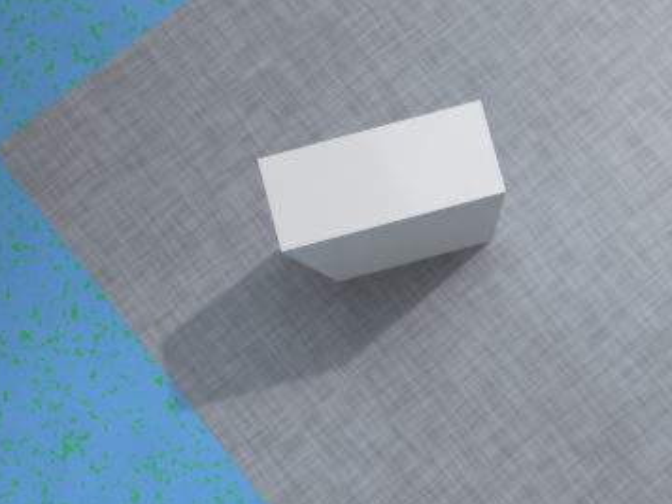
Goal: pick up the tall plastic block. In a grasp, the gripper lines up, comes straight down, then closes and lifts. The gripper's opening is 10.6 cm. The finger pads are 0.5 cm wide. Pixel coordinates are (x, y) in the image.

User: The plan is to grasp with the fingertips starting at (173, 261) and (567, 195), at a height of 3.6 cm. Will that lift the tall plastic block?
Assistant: Yes
